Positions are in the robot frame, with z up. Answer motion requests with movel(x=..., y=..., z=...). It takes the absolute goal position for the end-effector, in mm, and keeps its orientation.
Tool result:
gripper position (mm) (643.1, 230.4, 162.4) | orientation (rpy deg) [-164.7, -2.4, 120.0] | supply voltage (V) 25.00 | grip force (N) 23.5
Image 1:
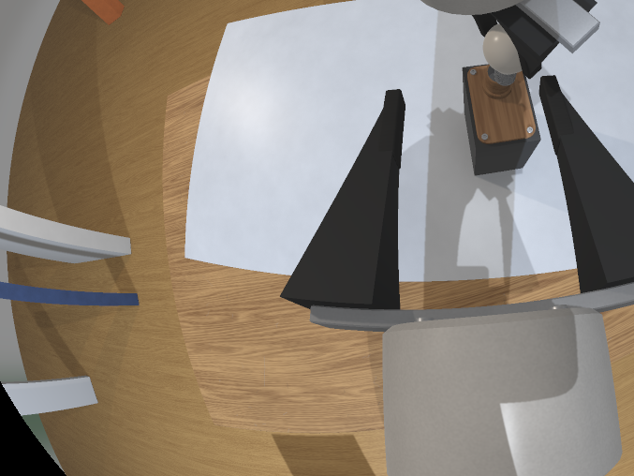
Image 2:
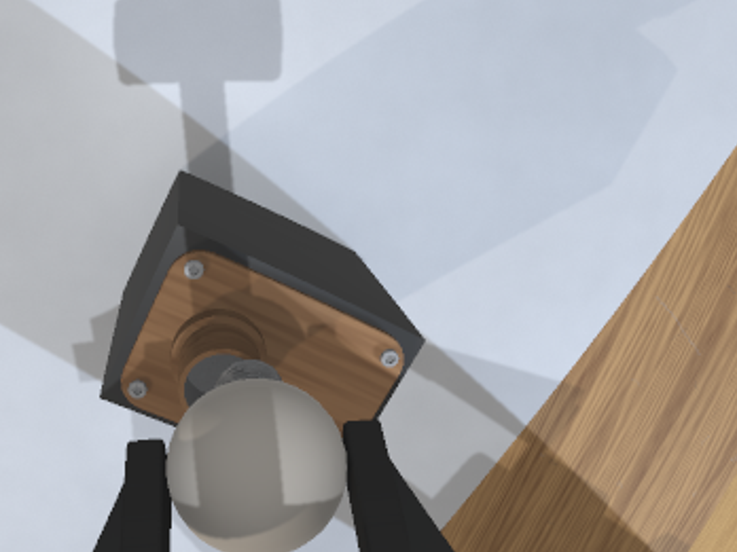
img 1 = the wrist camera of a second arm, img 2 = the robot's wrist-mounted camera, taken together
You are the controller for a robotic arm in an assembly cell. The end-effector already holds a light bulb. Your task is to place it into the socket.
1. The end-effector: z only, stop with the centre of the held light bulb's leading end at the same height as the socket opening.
movel(x=643.1, y=230.4, z=160.9)
